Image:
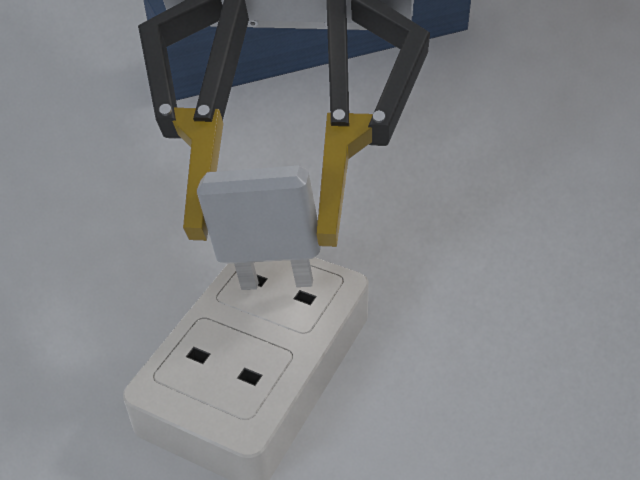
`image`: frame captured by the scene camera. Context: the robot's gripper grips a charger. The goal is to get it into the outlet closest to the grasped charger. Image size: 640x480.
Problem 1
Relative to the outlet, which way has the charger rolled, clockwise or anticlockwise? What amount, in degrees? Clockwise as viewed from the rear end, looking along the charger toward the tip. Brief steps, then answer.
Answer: Across its tip, its midline runs from (242, 287) to (313, 284)
Matched to the outlet, that would run from (247, 279) to (308, 293)
So it's rolled about 22° anticlockwise
Answer: Anticlockwise, 22°
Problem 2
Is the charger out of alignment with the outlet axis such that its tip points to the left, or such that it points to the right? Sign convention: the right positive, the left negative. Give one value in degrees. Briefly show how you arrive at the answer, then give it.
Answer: Tip at (277, 285)
50 mm back along its center line: (251, 178)
If it were straight, that would be at (268, 187)
The difference has a component of 16.1 px to the left
At about 2.85 px/mm, that's 16.1 / 2.85 = 5.6 mm
Its rear end leans asin(5.6 / 50) = 6° that way, so its tip points to the right
Answer: 6
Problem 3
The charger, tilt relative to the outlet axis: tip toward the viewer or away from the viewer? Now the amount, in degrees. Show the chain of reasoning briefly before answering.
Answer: If it were straight, the charger would be seen about 43° from end-on
It's seen about 52° from end-on
Its rear end leans 52 - 43 = 9° away from the viewer, so its tip points toward the viewer
Answer: Toward, 9°
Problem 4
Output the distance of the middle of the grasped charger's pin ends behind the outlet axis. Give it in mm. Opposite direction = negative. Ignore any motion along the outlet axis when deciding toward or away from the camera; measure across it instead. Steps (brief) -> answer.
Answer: Tip at (277, 285), outlet at (280, 288)
Gap along the axis ≈ 3.3 mm
Pushed straight in, it lands at (278, 291)
Its miss has a component of 2.8 px toward the viewer
Scale that way ≈ 1.85 px/mm
Offset = 2.8 / 1.85 = 1.5 mm
Answer: -1.5
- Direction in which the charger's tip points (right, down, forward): [0.15, 0.79, 0.59]
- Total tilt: 10°
